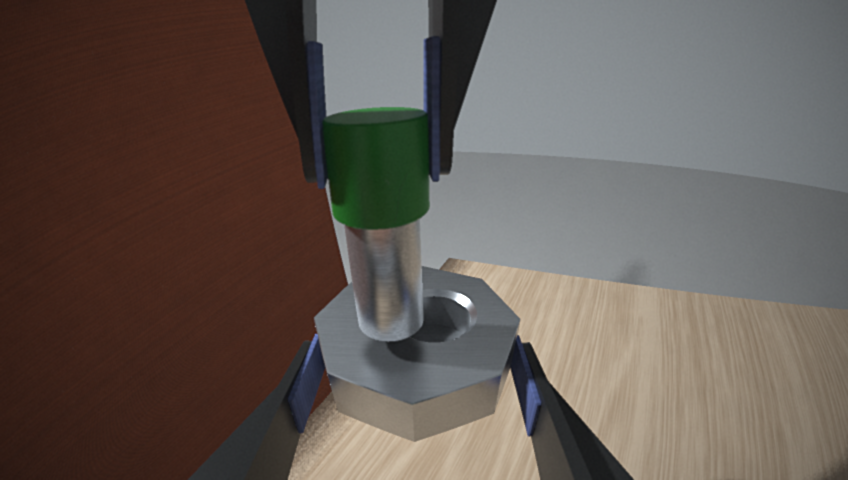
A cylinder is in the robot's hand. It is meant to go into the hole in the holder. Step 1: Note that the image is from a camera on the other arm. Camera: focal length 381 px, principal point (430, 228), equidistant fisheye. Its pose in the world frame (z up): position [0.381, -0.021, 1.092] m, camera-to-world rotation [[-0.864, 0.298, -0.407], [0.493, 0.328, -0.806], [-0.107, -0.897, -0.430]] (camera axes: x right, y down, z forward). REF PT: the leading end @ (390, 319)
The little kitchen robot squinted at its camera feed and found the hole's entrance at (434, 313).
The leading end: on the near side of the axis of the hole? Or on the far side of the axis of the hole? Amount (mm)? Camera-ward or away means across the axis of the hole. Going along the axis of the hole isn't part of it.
Near side, 11.2 mm
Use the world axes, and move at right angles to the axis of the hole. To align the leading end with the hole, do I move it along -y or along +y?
-y
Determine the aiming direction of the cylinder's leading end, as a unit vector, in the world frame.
[0.07, -0.05, -1.00]
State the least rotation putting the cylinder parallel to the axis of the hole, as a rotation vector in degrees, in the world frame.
[0, -1, 0]
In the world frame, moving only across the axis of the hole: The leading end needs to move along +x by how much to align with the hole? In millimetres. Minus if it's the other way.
-17.4
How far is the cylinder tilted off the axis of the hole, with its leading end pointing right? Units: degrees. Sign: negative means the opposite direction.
1
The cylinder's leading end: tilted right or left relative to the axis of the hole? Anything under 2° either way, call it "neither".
neither
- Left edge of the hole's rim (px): (397, 314)
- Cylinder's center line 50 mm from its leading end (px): (377, 157)
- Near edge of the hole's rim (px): (436, 338)
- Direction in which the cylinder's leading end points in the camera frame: [0.02, 0.90, 0.44]
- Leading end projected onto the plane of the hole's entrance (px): (392, 336)
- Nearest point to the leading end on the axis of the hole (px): (434, 296)
